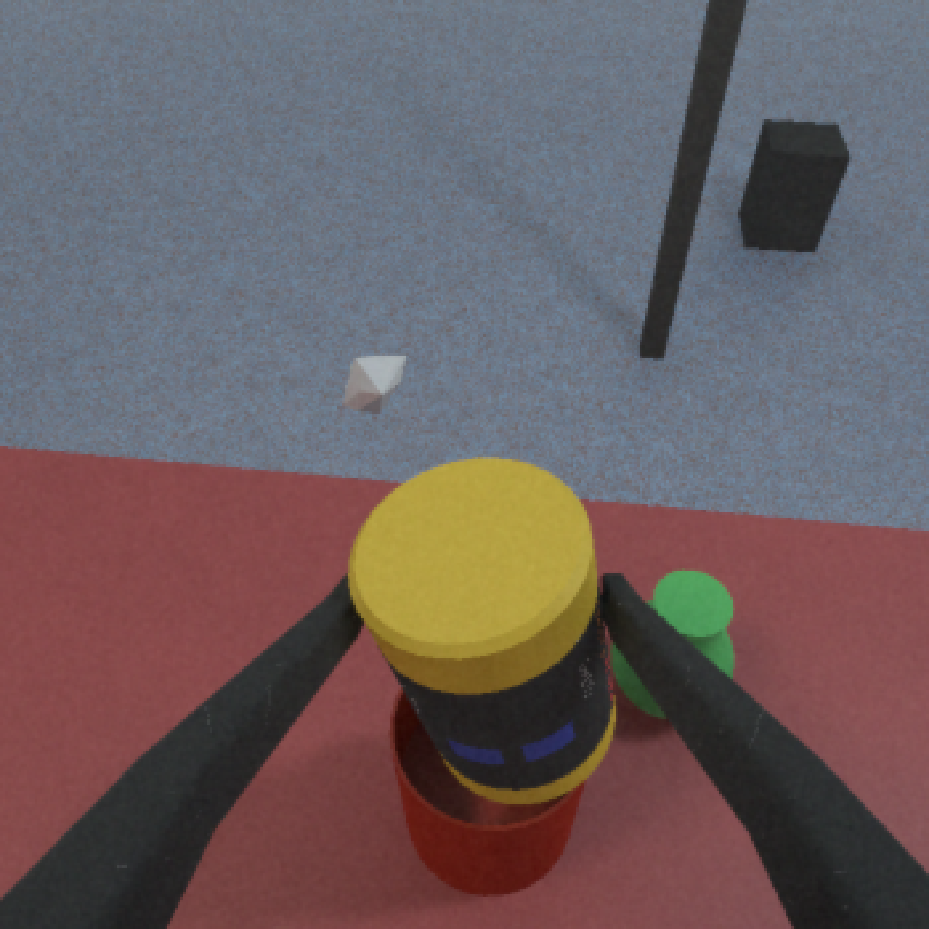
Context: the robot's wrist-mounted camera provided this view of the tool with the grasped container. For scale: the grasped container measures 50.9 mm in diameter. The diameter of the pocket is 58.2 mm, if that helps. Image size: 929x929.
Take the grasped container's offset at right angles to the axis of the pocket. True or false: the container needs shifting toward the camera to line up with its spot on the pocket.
False
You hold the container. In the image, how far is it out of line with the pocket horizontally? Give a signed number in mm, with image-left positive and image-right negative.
-9.0 mm
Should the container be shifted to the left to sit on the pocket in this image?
Yes
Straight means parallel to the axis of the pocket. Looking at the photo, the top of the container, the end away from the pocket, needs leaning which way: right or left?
right
